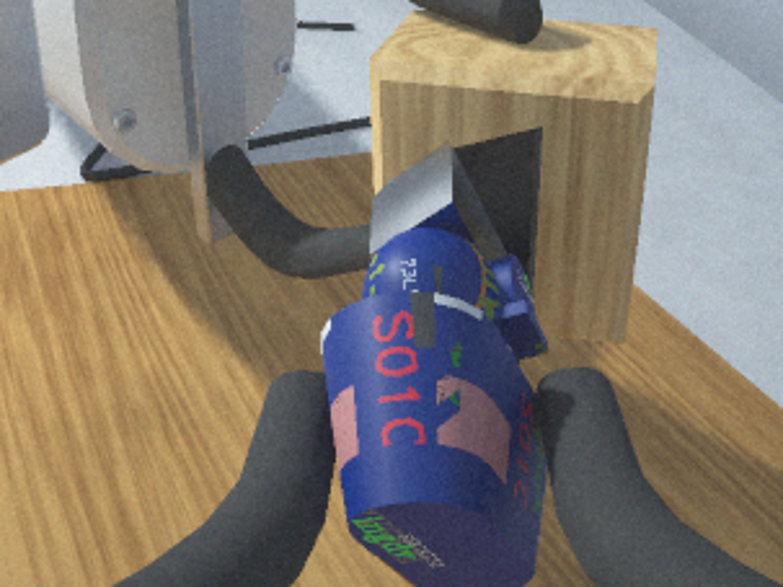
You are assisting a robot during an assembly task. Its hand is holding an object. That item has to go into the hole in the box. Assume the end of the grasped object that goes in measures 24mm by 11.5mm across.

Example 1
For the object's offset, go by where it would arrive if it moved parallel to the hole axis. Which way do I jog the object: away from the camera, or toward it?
away
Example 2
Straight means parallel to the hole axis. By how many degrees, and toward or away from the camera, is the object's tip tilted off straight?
10 degrees, toward the camera.
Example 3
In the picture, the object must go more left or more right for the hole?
More right
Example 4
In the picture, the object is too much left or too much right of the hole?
Too much left
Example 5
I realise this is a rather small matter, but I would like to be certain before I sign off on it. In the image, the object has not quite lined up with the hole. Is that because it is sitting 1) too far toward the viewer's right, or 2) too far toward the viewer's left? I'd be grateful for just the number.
2
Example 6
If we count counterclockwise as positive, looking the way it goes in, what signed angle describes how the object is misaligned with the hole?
20°
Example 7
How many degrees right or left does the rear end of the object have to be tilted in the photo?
18° left.
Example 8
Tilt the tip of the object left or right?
Right
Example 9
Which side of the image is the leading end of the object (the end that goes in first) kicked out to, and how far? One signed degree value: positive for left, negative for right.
18°
